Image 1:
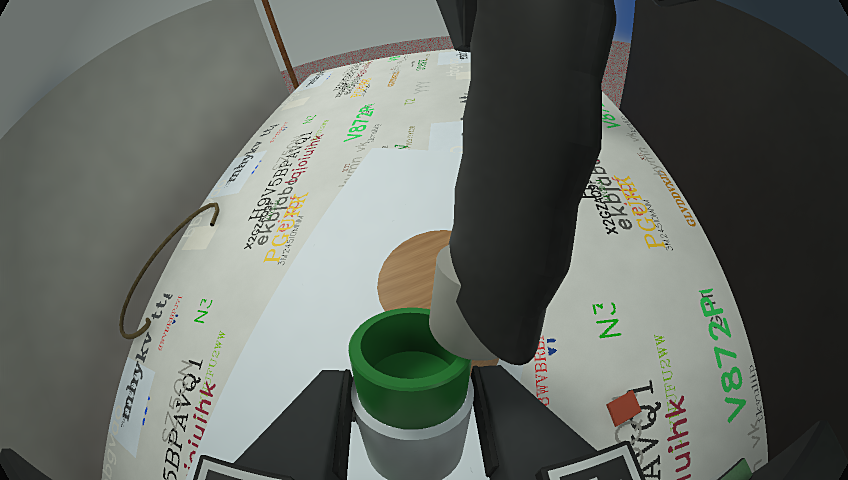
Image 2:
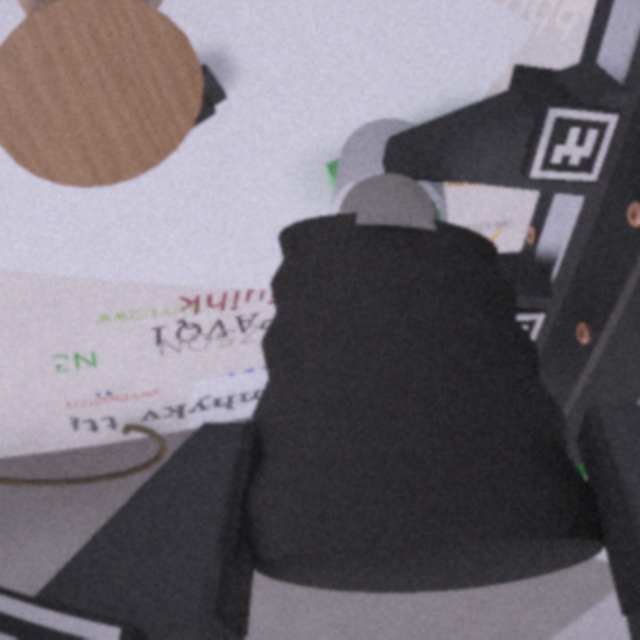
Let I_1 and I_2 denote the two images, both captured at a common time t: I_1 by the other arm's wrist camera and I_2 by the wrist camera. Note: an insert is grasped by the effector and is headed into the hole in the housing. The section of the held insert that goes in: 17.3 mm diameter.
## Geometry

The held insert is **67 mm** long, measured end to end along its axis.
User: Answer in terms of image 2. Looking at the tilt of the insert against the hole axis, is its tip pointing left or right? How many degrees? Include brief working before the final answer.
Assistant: Tip at (386, 213)
50 mm back along its center line: (416, 434)
If it were straight, that would be at (383, 452)
The difference has a component of 33.1 px right
At about 8.65 px/mm, that's 33.1 / 8.65 = 3.8 mm
Its tail end leans asin(3.8 / 50) = 4° that way, so its tip points left
So: Left, 4 degrees
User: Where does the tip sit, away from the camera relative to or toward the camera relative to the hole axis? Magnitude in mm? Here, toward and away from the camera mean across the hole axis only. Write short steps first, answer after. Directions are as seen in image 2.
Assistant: Image 2: tip at (386, 213), hole at (388, 261)
Image 1: tip at (474, 328), hole at (410, 341)
Let g be the gap along the axis, d the offset away from image 2's camera, and s the offset to the right in image 2
s ≈ -0.5 mm
In image 2 it looks -8.8 mm out along the axis: 0.63 g + 0.77 d = -8.8
In image 1 it looks 12.0 mm across the axis (right is positive): -0.99 d + 0.11 s = 12.0
Solving: g = 0.9 mm, d = -12.2 mm
So: Toward, 12.2 mm
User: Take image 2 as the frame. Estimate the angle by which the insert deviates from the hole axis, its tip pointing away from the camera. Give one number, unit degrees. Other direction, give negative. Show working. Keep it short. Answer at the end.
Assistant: Tip at (386, 213)
50 mm back along its center line: (416, 434)
If it were straight, that would be at (383, 452)
The difference has a component of 15.9 px toward the camera
At about 4.52 px/mm, that's 15.9 / 4.52 = 3.5 mm
Its tail end leans asin(3.5 / 50) = 4° that way, so its tip points away from the camera
So: 4
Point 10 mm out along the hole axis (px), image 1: (409, 295)
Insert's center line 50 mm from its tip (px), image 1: (524, 30)
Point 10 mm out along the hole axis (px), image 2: (387, 296)
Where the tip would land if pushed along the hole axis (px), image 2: (386, 210)
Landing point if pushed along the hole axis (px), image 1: (474, 332)
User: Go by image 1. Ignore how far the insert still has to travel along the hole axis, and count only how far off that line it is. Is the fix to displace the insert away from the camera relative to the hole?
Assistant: No
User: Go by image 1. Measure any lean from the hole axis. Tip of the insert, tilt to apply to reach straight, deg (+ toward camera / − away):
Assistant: 3°
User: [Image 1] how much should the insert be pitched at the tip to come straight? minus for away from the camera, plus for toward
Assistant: +3°
